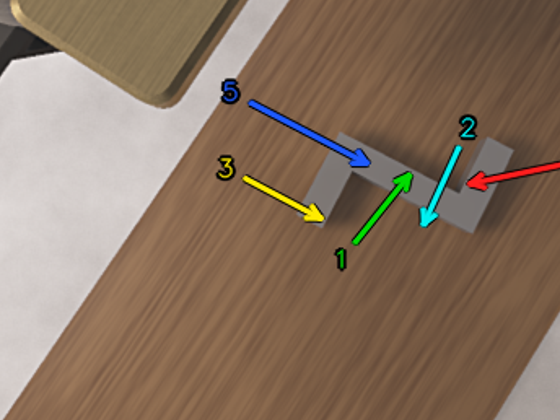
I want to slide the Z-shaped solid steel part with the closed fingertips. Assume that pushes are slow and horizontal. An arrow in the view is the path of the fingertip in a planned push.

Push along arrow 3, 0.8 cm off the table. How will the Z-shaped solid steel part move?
It slides, and turns counterclockwise by about 10° (seen from above).
